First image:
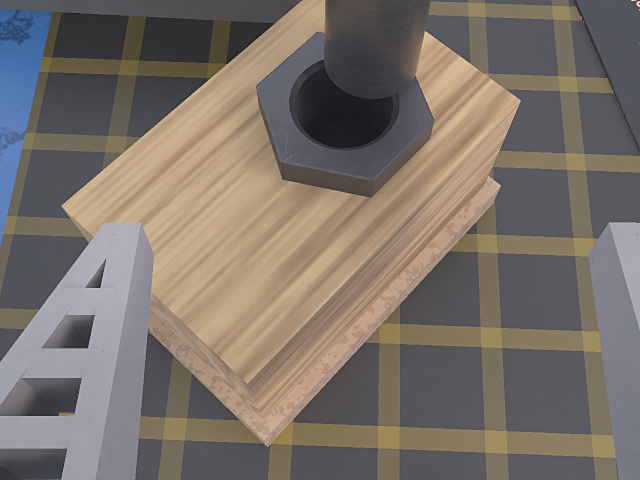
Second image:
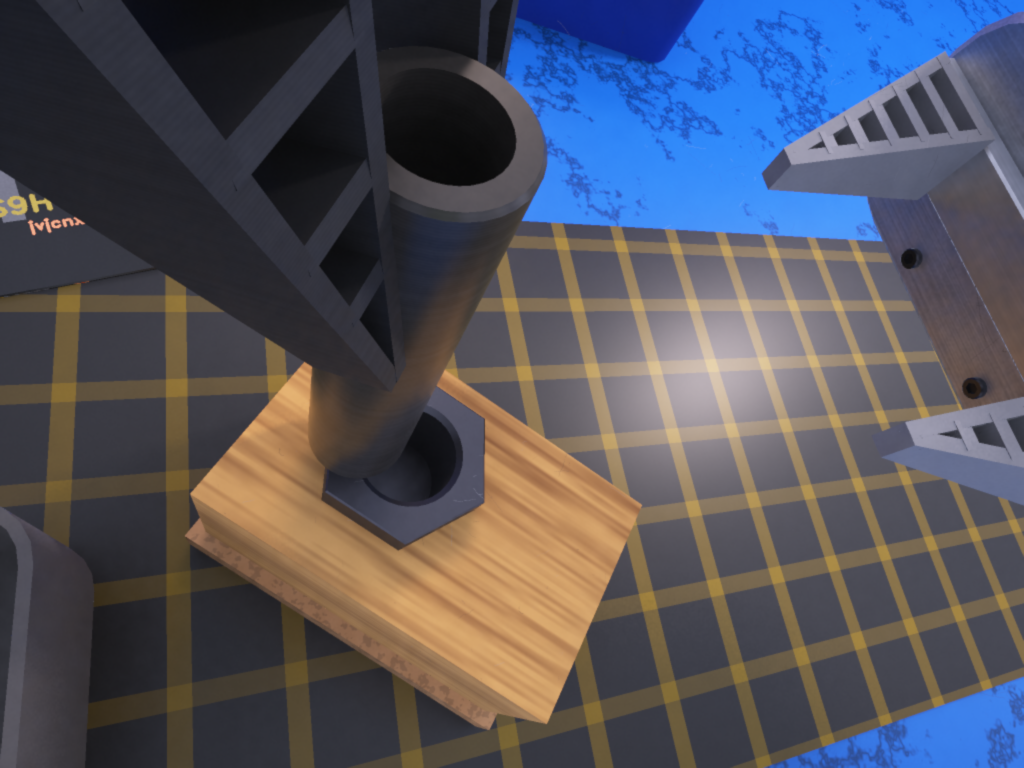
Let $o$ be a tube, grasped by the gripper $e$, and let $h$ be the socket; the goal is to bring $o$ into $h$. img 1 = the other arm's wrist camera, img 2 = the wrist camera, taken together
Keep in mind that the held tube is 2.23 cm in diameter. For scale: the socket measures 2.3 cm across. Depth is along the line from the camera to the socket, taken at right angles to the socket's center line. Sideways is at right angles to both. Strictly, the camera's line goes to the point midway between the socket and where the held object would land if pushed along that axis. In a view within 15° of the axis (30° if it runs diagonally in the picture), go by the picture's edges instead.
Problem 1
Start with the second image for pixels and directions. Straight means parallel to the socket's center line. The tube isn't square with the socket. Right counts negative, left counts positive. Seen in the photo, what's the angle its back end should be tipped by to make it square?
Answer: -2.3°
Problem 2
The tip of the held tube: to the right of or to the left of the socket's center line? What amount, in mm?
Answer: Left, 12.9 mm
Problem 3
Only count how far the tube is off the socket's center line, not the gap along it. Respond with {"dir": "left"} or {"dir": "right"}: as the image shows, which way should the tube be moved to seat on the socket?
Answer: {"dir": "right"}
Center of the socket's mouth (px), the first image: (344, 102)
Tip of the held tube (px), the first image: (371, 59)
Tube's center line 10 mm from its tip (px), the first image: (374, 31)
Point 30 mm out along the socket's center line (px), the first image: (348, 17)
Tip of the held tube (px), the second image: (358, 431)
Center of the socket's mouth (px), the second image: (410, 452)
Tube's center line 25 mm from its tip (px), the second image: (369, 390)
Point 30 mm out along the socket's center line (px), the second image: (441, 409)
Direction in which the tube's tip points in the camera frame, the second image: [-0.30, 0.38, 0.87]
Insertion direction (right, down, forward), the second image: [-0.34, 0.37, 0.86]
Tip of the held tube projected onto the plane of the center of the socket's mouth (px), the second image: (358, 432)
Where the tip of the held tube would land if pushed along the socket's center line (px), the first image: (370, 61)
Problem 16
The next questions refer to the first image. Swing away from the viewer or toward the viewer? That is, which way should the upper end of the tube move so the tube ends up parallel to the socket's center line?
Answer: Toward
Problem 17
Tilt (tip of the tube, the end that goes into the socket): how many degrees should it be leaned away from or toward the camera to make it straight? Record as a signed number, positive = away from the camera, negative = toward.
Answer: 2.3°
